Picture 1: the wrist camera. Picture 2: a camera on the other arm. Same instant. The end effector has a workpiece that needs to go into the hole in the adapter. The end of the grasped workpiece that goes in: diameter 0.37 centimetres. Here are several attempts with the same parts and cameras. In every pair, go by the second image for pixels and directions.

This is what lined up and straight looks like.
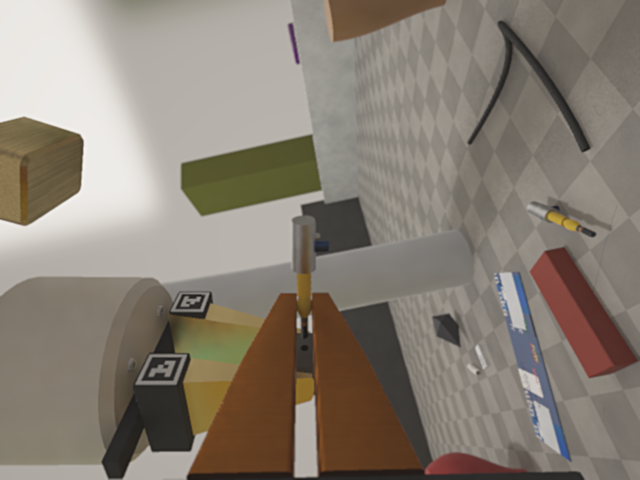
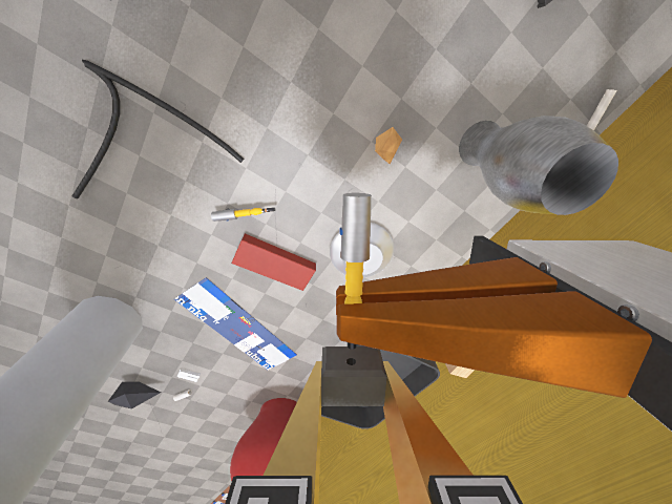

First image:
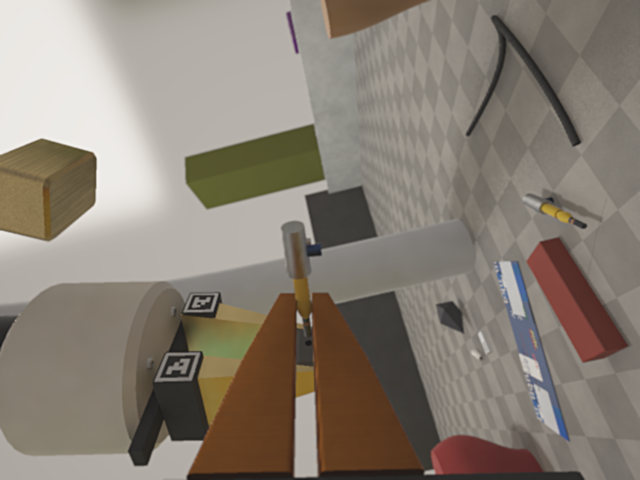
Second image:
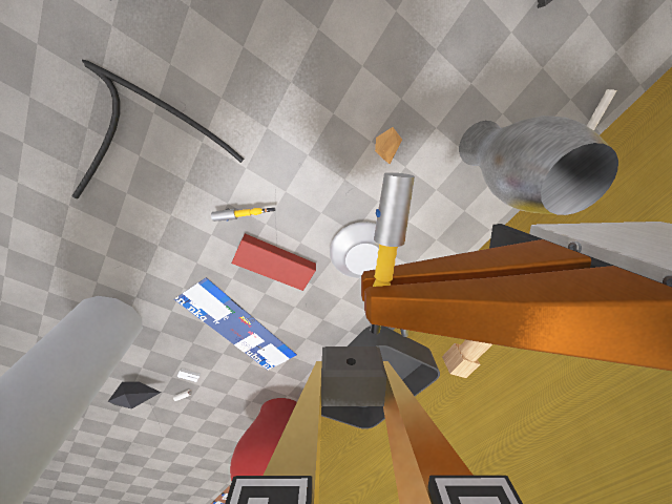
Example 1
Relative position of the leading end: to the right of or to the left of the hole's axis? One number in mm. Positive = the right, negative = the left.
+8.4
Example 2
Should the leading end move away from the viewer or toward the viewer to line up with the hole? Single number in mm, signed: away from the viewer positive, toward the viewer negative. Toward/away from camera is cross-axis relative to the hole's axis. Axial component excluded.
-1.4
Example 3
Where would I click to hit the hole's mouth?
(351, 361)

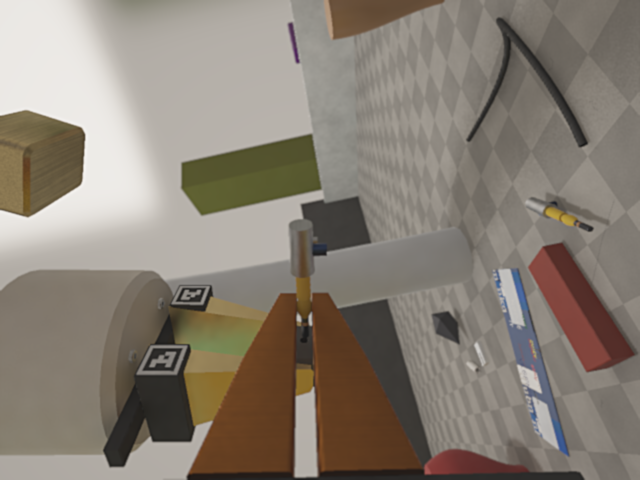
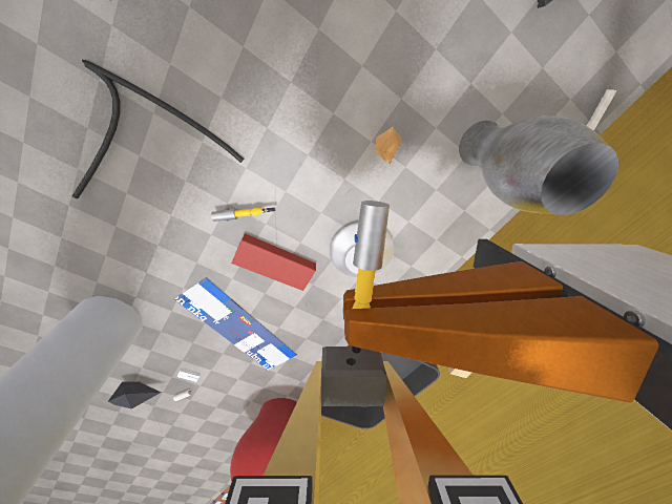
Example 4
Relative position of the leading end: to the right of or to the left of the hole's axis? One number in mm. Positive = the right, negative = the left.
+1.7
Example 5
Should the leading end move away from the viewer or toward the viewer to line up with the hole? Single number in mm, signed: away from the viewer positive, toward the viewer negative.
-0.9
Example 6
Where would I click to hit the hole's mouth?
(351, 361)

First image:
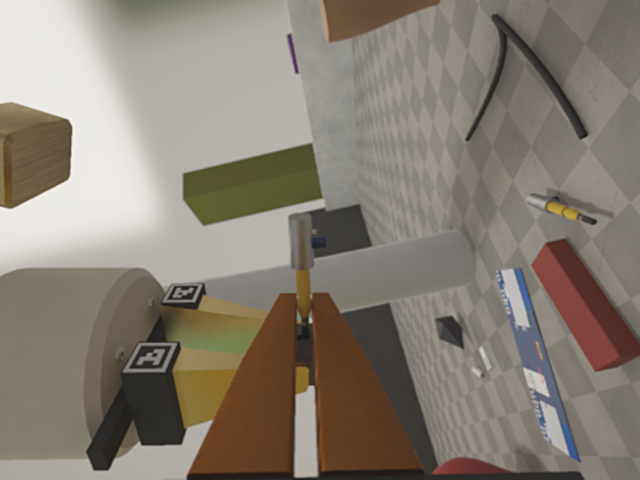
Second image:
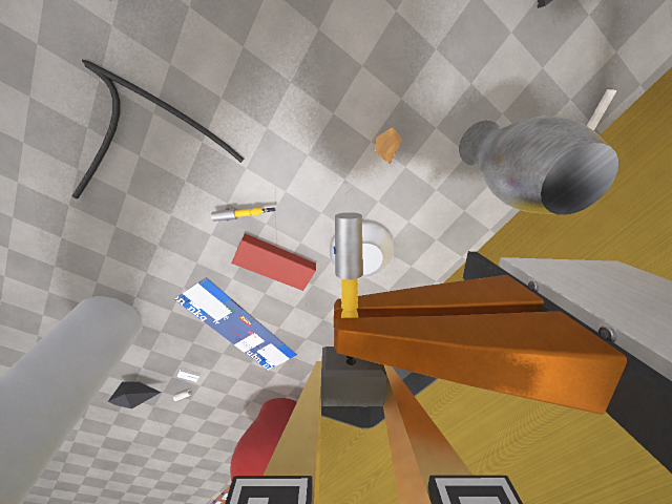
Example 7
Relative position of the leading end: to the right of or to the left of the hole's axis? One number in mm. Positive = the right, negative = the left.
-0.4
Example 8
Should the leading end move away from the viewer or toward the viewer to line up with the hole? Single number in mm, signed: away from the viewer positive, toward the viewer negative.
-3.0
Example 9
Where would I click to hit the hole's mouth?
(351, 361)

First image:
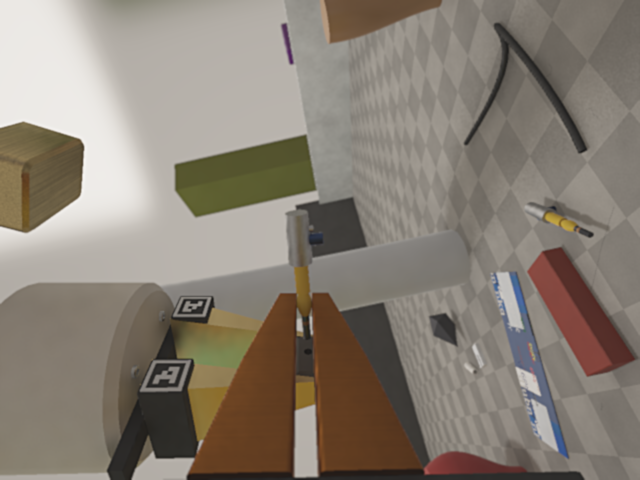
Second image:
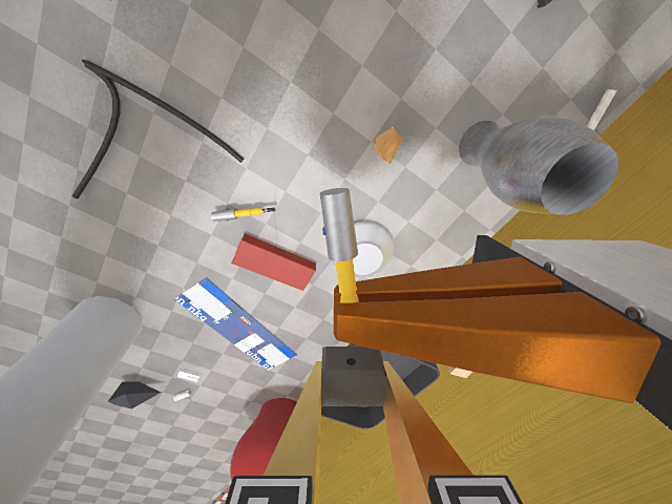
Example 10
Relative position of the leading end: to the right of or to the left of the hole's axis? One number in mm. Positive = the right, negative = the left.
+1.2
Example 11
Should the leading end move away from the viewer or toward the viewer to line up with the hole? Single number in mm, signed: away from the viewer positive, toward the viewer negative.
+0.3
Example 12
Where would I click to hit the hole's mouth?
(351, 361)
